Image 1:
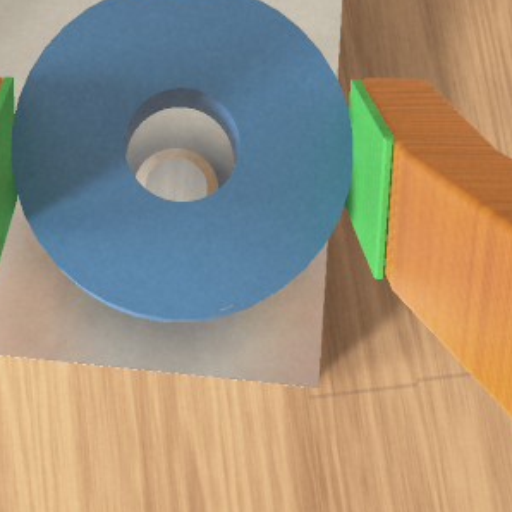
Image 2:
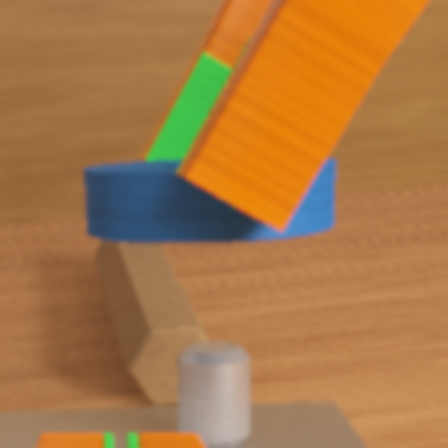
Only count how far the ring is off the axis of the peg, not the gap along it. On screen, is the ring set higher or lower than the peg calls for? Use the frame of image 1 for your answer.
higher
